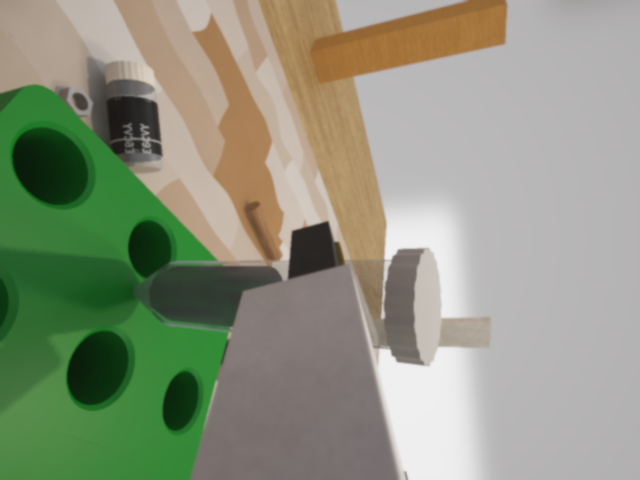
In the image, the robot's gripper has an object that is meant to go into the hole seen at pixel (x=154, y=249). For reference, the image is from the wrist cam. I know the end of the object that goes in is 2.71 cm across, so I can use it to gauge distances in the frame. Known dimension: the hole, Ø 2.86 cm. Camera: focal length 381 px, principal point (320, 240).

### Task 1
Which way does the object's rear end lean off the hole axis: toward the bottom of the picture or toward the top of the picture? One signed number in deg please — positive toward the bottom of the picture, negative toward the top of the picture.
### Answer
3
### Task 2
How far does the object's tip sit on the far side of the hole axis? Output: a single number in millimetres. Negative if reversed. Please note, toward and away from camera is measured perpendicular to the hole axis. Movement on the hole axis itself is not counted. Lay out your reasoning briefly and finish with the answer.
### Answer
Leading end at (140, 291), hole at (154, 249)
Gap along the axis ≈ 0.8 mm
Pushed straight in, it lands at (138, 291)
Its miss has a component of 17.4 px nearer to the camera
Scale that way ≈ 1.59 px/mm
Offset = 17.4 / 1.59 = 10.9 mm
Answer: -10.9
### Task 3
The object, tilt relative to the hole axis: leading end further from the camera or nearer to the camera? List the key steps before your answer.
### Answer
Leading end at (140, 291)
50 mm back along its center line: (222, 295)
If it were straight, that would be at (236, 287)
The difference has a component of 12.5 px nearer to the camera
At about 1.37 px/mm, that's 12.5 / 1.37 = 9.1 mm
Its rear end leans asin(9.1 / 50) = 10° that way, so its leading end points further from the camera
Answer: Further
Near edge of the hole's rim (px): (131, 249)
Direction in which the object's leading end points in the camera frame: [-0.87, 0.03, 0.48]
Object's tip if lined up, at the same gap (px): (155, 249)
